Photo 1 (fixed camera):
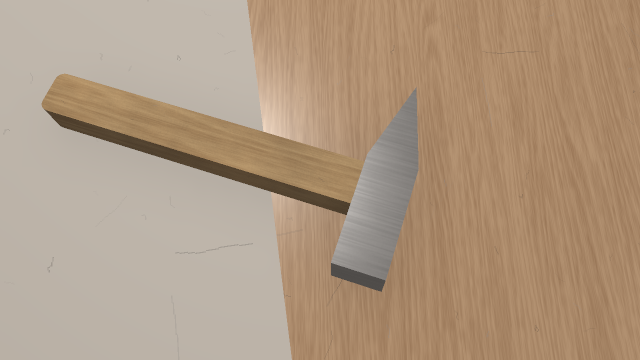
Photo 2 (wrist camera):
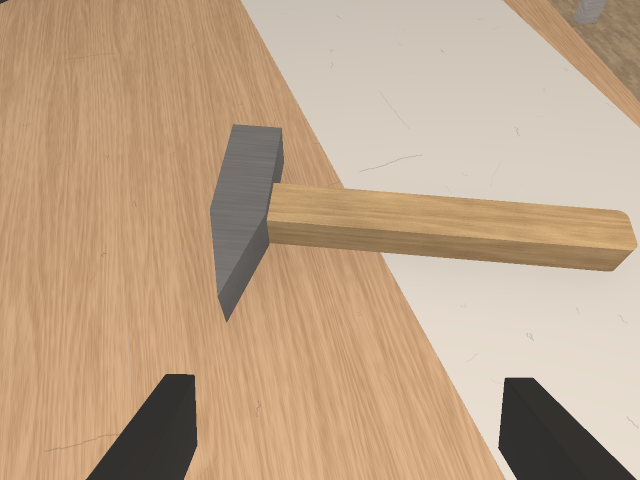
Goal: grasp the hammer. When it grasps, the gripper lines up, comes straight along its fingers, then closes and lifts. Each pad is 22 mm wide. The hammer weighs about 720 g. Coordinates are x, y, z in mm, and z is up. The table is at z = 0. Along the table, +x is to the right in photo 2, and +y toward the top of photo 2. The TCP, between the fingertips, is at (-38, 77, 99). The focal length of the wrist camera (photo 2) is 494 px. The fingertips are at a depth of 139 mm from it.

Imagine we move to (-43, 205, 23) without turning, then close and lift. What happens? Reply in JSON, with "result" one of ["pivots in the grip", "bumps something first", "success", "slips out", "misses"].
{"result": "bumps something first"}

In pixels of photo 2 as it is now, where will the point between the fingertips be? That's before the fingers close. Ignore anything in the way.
(324, 212)

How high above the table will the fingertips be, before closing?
23 mm
